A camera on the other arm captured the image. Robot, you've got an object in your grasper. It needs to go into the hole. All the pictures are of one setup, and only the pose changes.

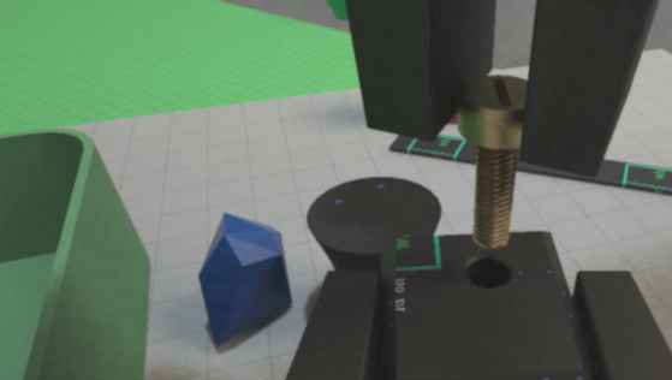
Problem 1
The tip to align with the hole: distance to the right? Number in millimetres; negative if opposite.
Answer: 0.0

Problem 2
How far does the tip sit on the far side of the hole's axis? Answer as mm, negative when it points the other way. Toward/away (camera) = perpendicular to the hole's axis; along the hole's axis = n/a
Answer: 0.0

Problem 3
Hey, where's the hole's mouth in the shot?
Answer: (488, 270)

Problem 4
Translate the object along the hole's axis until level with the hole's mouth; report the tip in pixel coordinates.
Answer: (488, 270)

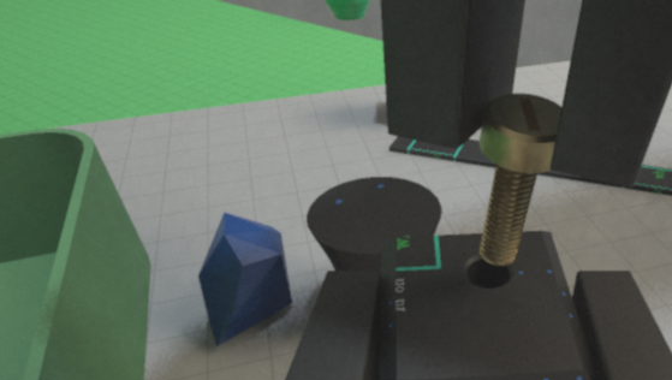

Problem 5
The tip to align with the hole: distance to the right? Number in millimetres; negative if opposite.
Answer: -1.1

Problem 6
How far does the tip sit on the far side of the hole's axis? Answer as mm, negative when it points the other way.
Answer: -2.1

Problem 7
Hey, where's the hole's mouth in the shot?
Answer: (488, 270)

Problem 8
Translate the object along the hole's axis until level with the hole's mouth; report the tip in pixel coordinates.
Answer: (495, 281)

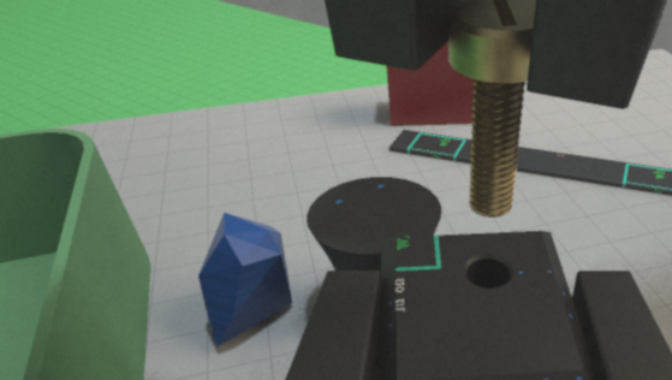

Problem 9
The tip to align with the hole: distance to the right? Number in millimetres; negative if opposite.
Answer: 0.3

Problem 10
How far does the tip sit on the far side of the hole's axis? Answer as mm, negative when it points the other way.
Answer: -6.5

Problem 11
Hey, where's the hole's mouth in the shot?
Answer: (488, 270)

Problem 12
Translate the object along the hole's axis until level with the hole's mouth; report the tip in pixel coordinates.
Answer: (483, 303)

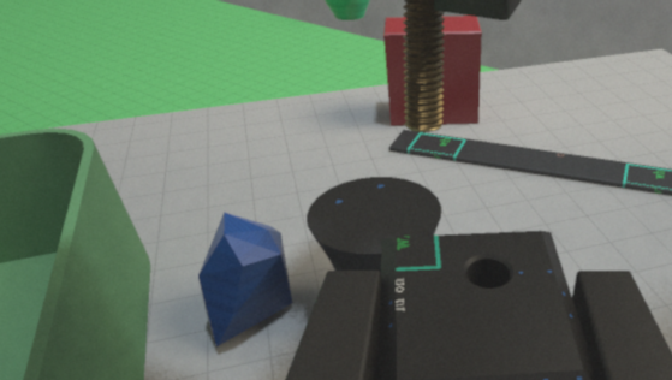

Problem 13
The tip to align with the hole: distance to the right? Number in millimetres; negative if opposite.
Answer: 9.1

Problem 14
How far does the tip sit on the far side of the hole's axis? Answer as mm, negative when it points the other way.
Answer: 8.3

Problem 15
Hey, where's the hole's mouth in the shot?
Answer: (488, 270)

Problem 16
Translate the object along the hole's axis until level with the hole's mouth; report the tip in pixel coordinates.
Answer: (426, 232)

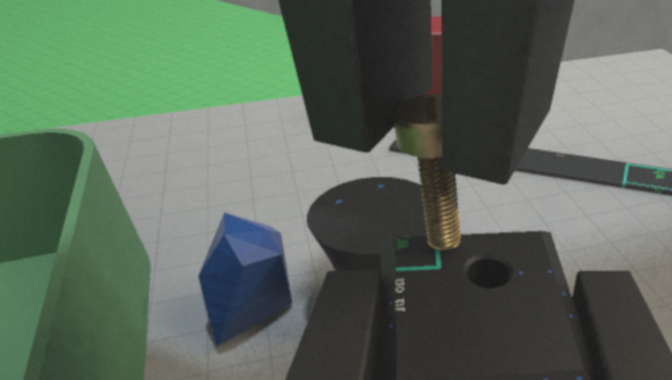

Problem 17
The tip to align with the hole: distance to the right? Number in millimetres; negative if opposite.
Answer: 6.5

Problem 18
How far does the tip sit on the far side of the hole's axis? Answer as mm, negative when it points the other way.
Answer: 5.2

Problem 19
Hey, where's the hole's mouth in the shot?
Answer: (488, 270)

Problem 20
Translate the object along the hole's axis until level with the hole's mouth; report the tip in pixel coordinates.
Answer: (444, 245)

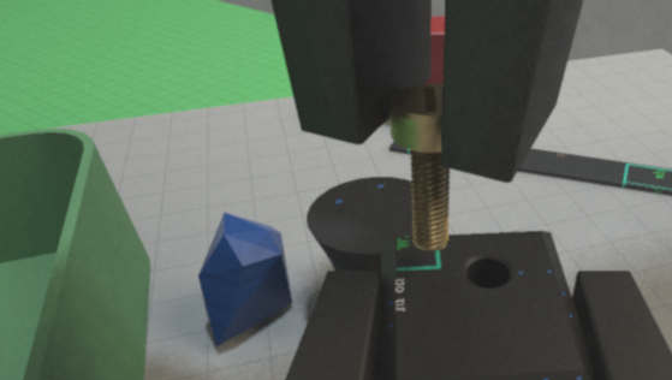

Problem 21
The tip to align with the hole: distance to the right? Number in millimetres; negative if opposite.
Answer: 8.2

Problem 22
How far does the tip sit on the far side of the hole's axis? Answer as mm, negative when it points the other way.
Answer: 1.6

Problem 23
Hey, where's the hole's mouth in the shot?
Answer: (488, 270)

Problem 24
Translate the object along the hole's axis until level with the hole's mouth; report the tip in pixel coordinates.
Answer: (431, 261)

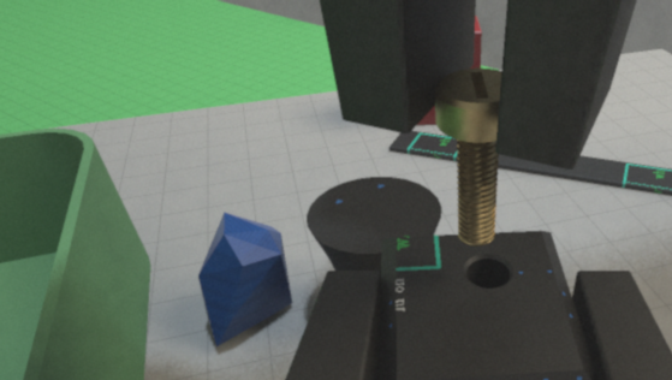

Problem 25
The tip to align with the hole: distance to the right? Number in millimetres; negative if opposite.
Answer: 1.9

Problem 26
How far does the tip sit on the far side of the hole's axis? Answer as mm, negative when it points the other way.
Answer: -0.6

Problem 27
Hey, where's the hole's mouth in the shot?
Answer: (488, 270)

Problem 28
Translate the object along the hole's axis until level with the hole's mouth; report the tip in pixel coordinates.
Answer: (474, 272)

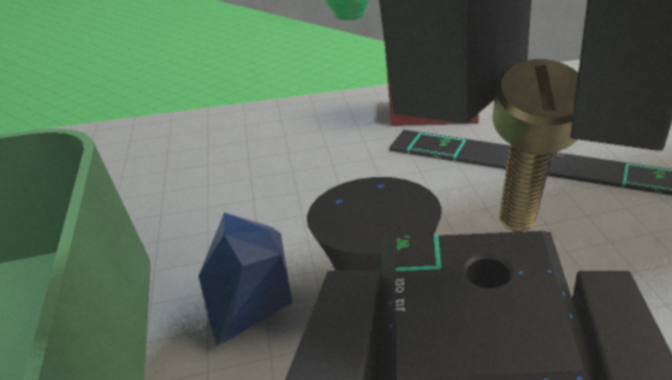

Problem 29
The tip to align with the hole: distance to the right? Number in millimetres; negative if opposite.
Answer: -3.2

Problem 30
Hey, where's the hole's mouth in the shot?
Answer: (488, 270)

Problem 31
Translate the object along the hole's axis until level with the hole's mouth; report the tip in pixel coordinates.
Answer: (511, 270)
